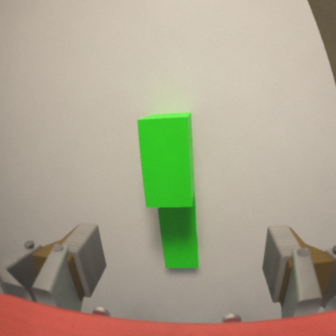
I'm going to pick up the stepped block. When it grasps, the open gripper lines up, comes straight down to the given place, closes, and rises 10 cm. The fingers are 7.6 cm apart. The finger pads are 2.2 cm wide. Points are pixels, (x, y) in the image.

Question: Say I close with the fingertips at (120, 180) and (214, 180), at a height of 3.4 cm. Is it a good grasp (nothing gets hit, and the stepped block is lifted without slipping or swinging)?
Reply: Yes
